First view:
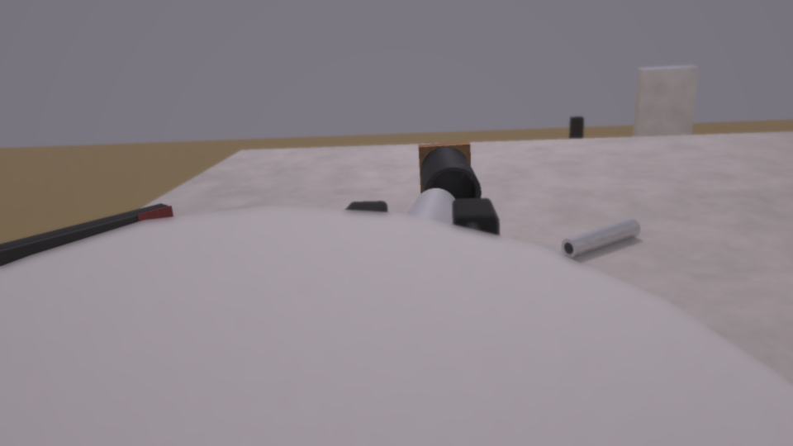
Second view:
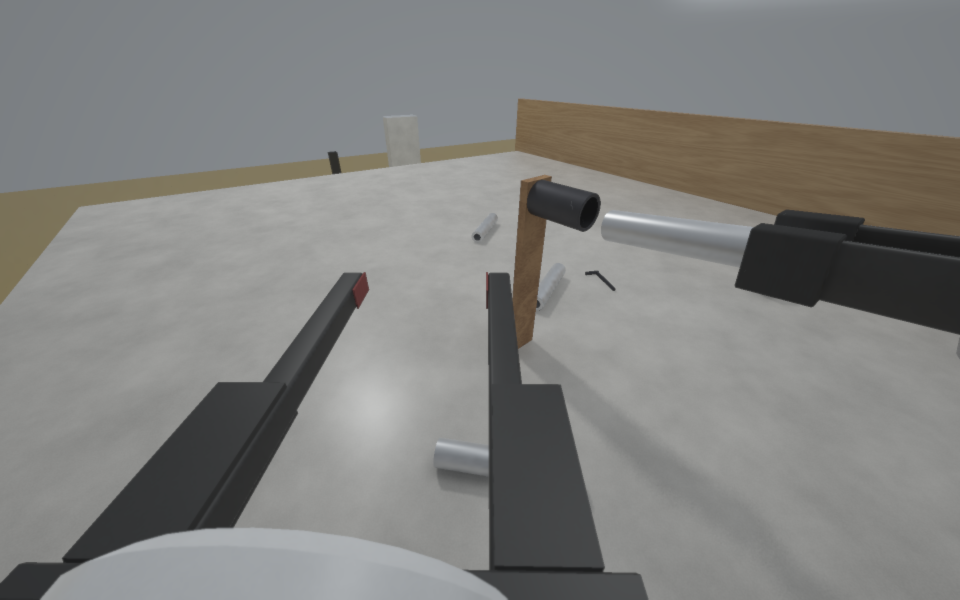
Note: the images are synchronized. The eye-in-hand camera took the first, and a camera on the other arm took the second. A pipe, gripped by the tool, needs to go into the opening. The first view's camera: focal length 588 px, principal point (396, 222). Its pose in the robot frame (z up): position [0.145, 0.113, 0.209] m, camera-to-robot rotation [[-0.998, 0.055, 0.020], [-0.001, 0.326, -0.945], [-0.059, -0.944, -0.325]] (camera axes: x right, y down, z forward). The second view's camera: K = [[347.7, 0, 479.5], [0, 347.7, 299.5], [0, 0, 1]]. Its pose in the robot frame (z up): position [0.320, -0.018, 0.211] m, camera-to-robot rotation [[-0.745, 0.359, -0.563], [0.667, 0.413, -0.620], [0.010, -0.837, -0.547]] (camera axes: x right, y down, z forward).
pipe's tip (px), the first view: (435, 210)
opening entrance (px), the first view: (453, 194)
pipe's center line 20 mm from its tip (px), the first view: (433, 218)
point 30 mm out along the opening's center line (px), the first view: (460, 216)
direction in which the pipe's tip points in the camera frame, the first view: [0.12, -0.17, 0.98]
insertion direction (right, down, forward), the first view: [0.00, -0.33, 0.95]
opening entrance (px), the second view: (589, 213)
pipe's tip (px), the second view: (610, 225)
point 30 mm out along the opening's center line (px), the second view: (634, 226)
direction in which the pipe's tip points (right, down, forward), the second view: [-0.57, -0.30, 0.76]
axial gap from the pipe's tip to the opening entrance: 19.8 mm
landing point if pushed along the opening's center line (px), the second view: (581, 216)
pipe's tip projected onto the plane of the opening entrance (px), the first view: (433, 196)
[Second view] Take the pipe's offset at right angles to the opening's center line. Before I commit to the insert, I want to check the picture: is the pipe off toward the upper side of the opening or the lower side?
It's off toward the lower side in the picture.
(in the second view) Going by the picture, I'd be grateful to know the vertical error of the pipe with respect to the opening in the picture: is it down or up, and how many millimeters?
Down, 3.4 mm
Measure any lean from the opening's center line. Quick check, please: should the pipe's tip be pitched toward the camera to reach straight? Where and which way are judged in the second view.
Yes
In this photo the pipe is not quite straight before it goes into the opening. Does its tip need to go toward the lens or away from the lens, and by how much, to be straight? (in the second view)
Toward the lens, 9°
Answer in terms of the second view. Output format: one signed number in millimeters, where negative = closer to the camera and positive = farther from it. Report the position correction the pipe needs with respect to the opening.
7.9
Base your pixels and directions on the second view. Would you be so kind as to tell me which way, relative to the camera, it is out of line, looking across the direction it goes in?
Toward the camera
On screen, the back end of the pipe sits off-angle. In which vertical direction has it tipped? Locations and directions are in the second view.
Up
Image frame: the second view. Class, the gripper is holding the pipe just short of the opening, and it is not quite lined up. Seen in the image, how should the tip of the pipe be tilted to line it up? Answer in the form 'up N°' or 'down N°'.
up 7°
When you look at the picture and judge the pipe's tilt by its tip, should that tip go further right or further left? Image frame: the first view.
The tip should go further left.
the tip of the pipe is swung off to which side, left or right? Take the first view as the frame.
right
